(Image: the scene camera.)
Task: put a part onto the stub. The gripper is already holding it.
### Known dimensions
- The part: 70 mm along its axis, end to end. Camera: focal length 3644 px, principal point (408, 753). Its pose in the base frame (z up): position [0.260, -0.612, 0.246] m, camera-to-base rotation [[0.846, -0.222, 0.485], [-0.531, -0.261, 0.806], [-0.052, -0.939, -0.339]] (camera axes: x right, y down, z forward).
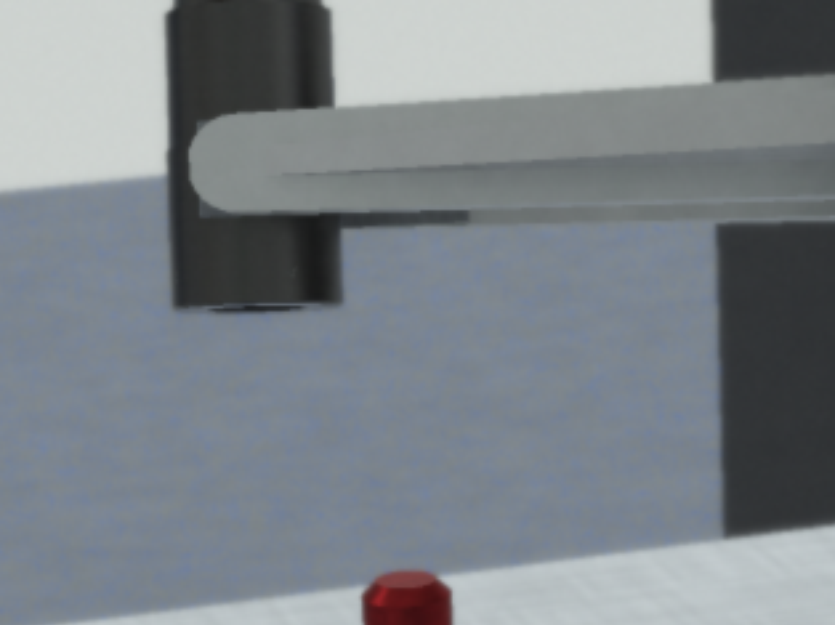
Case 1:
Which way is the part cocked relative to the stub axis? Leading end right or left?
Left
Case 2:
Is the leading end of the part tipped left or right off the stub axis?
Left
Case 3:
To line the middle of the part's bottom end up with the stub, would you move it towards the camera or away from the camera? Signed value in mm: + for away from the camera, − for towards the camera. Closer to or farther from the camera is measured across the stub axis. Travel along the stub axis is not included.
-2.4
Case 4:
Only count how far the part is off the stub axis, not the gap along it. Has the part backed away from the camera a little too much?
Yes
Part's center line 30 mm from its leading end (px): (248, 24)
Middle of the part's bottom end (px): (257, 309)
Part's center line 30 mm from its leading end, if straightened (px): (238, 24)
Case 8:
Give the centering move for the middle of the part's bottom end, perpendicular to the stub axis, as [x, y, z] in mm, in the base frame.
[11.0, -9.2, 0.0]
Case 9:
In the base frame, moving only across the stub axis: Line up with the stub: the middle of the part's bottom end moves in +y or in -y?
-y
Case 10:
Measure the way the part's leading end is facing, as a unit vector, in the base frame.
[-0.17, -0.23, -0.96]
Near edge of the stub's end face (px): (406, 588)
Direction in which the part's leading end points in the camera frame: [0.03, 1.00, 0.06]
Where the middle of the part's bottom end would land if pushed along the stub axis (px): (275, 580)
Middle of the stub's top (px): (405, 579)
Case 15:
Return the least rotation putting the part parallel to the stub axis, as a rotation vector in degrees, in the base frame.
[13, -10, 0]
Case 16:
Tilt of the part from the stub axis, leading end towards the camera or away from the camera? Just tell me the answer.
Towards
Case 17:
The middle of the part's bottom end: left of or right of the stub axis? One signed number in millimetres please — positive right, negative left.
-14.1
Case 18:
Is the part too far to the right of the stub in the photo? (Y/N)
N
